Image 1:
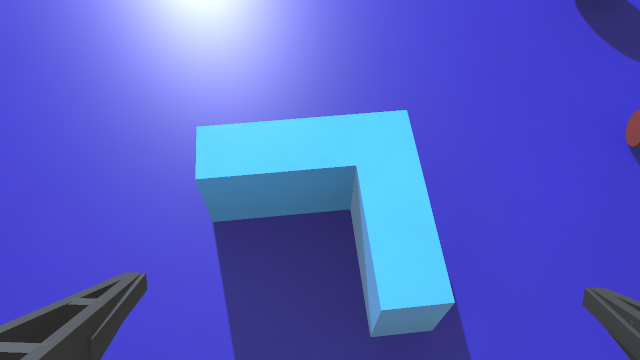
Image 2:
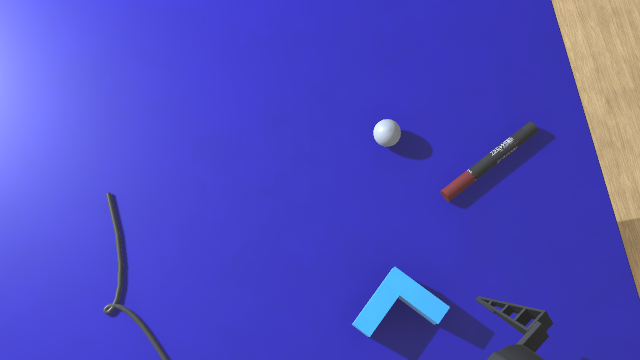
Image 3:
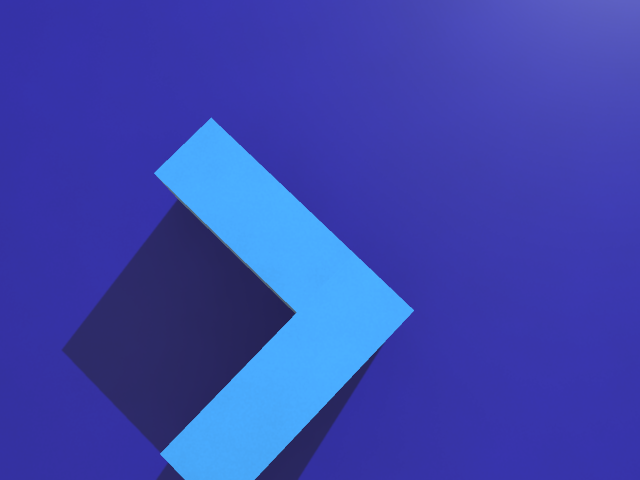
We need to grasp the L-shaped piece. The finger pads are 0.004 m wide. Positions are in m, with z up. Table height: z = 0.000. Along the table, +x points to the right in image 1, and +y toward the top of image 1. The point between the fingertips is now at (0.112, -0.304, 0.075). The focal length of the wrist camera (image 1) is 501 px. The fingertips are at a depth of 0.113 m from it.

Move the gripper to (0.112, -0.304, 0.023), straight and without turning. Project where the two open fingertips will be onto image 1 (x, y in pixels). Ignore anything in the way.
(194, 336) and (506, 347)

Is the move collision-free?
Yes.

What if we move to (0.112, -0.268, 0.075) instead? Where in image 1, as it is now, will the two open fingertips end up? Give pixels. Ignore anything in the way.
(170, 151) and (546, 163)

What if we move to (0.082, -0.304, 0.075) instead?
(13, 281) and (449, 295)

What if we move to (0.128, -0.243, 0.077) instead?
(238, 73) and (585, 84)
